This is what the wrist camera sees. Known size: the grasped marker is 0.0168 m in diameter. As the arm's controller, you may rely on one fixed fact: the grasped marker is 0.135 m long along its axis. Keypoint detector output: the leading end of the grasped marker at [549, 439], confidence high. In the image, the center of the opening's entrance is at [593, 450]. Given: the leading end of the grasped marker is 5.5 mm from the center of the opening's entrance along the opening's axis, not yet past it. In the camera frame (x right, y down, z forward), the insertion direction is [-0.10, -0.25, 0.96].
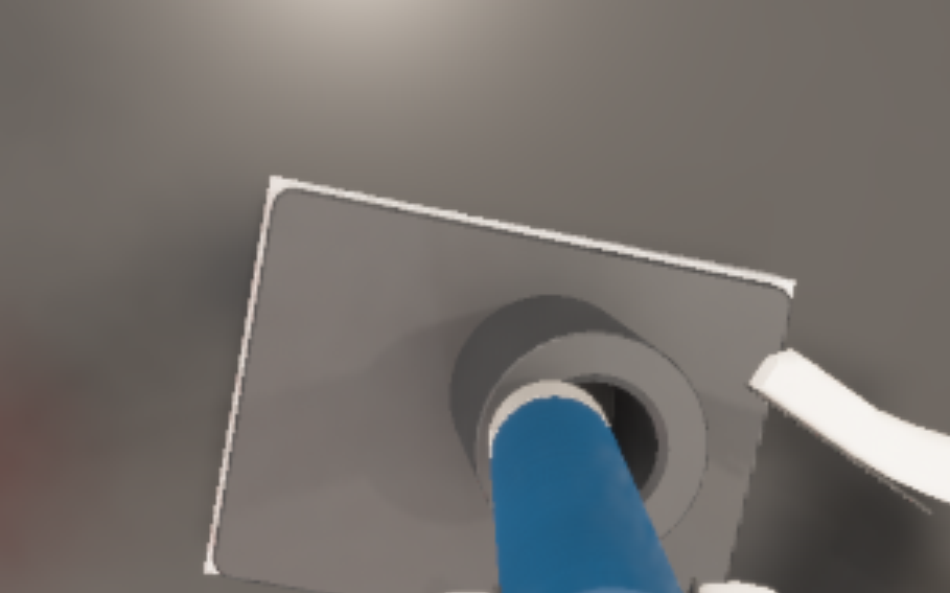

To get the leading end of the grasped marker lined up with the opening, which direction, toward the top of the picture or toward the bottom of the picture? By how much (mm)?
down, 2.6 mm
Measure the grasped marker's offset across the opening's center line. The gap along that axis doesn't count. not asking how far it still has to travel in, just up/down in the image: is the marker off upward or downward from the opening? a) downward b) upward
b
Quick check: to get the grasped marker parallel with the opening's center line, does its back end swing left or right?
right
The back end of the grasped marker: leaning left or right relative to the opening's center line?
left
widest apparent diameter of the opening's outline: 135 px
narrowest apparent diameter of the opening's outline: 130 px
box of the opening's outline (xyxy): [526, 383, 659, 515]
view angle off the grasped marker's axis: 11.1 degrees
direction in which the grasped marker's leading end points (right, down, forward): [-0.02, -0.26, 0.97]
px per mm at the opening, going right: 6.9
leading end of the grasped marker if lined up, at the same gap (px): [599, 457]
